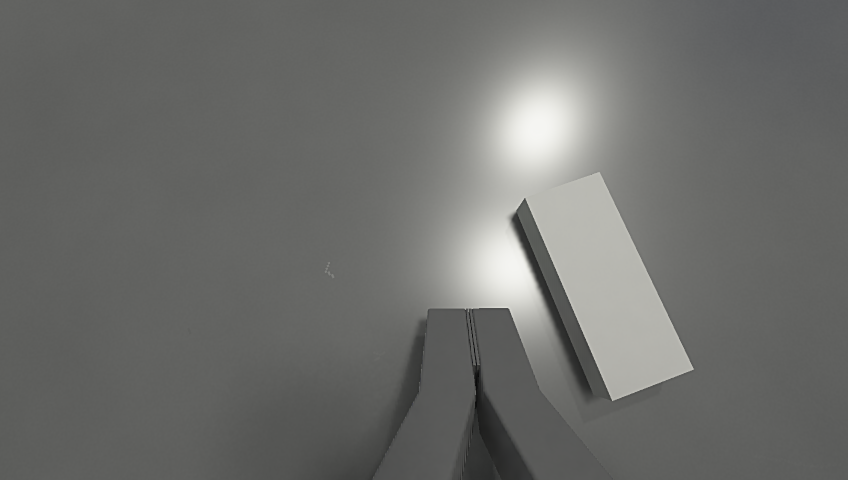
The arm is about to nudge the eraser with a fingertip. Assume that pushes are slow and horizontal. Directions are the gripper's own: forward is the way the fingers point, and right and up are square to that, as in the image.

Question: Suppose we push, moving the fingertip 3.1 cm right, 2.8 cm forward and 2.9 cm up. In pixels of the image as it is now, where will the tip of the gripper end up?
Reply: [574, 179]

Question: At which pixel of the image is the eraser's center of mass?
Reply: [596, 282]

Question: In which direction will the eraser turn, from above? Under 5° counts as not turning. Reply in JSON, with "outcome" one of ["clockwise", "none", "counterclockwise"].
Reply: {"outcome": "clockwise"}
